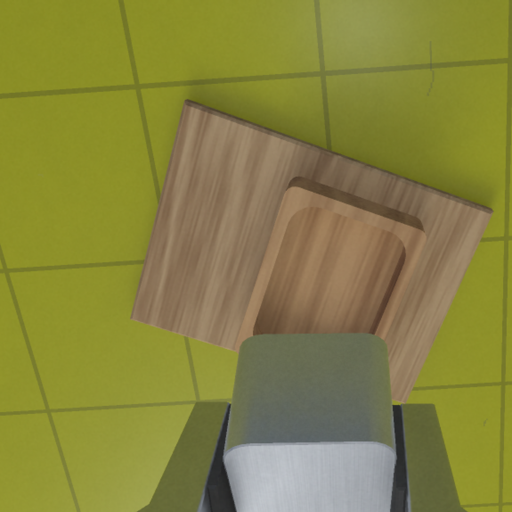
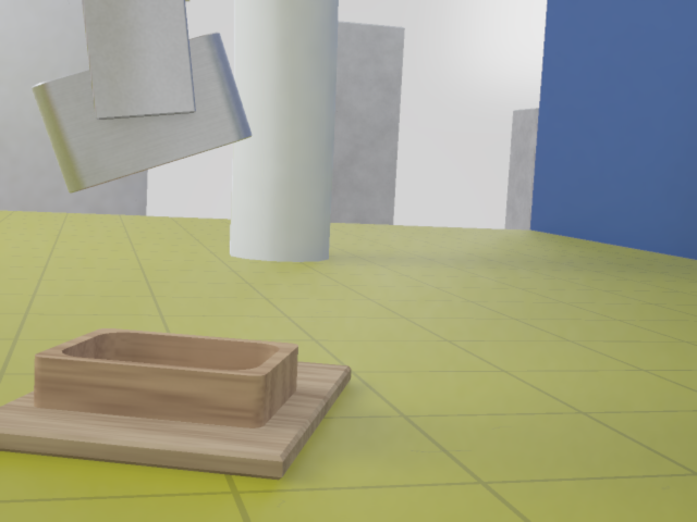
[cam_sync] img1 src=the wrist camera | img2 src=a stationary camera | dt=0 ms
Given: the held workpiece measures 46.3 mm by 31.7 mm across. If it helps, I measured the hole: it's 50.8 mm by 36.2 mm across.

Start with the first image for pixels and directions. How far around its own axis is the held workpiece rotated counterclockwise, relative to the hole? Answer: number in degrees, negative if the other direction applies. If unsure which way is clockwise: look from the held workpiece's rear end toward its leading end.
19
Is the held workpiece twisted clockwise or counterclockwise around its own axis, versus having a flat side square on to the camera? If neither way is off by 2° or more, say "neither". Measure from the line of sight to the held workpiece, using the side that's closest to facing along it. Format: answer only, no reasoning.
Counterclockwise
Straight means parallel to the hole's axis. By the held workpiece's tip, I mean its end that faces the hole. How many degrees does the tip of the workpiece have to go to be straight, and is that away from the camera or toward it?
20°, away from the camera
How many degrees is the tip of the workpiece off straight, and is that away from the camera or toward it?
20°, toward the camera
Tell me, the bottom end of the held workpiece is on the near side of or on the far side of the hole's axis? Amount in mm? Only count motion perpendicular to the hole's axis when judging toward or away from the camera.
4.8 mm to the far side
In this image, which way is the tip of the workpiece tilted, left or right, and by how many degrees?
Left, 4 degrees
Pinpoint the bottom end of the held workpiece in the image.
[316, 399]
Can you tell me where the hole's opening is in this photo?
[327, 295]
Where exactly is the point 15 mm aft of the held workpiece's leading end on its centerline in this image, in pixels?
[315, 457]
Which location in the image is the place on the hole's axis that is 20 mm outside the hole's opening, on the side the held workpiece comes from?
[324, 325]
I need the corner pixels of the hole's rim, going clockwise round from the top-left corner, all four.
[296, 199], [413, 240], [355, 380], [246, 347]
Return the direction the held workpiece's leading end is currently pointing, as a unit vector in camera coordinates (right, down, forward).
[-0.03, -0.67, 0.74]
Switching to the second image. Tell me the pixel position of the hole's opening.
[174, 349]
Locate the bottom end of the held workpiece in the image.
[162, 162]
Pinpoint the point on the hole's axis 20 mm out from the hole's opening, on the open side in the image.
[177, 273]
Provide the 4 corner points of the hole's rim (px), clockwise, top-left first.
[50, 354], [109, 330], [285, 345], [252, 372]
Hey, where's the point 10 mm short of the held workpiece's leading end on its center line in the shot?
[149, 124]
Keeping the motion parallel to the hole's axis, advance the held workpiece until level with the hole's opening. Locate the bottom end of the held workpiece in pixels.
[156, 349]
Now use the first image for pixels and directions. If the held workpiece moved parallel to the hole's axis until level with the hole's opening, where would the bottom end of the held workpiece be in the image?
[326, 309]
